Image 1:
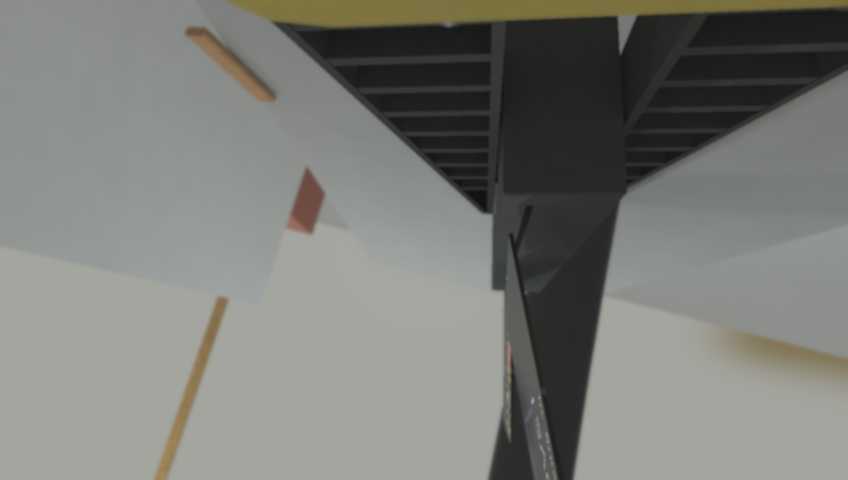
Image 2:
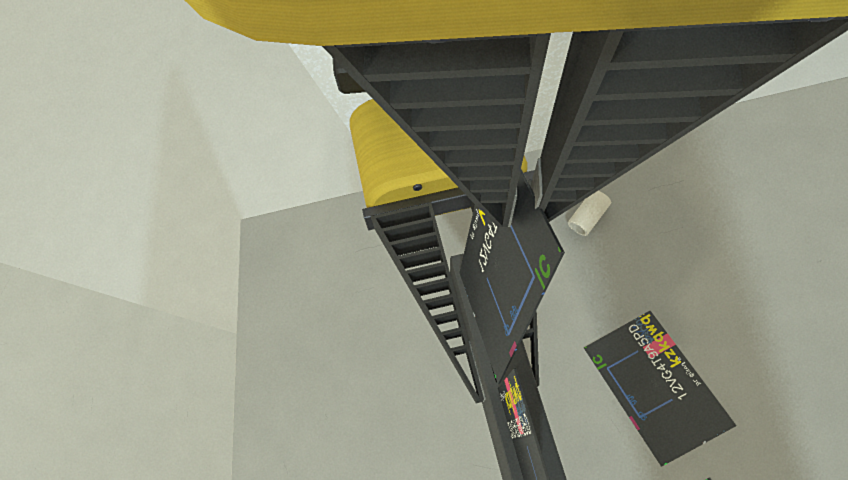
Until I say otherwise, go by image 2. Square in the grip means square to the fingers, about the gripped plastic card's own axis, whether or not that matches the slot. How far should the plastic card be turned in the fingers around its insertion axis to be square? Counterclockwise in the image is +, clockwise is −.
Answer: -17°

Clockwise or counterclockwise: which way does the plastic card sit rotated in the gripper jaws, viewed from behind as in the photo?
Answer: Counterclockwise

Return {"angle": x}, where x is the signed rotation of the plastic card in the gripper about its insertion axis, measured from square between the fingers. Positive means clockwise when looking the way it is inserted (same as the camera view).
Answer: {"angle": -17}

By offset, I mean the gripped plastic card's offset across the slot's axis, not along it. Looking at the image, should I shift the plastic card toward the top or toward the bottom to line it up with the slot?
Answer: Shift it toward the top of the image.

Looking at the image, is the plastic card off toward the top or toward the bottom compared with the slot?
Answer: It's off toward the bottom of the image.

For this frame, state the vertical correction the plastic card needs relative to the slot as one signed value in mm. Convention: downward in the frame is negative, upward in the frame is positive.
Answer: +4.0 mm

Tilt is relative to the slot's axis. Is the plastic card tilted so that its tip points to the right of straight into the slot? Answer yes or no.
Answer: no

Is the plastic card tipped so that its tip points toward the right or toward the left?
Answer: Its tip points toward the left.

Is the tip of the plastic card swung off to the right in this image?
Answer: No.

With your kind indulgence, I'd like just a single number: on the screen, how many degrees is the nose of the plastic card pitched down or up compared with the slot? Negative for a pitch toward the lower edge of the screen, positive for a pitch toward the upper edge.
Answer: -15°

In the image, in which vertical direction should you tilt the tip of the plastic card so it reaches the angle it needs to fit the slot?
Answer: Up

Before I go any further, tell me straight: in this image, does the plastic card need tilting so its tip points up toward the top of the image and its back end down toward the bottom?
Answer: Yes

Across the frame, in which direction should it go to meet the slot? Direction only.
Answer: right

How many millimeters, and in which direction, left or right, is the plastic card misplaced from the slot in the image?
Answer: 1.7 mm, left
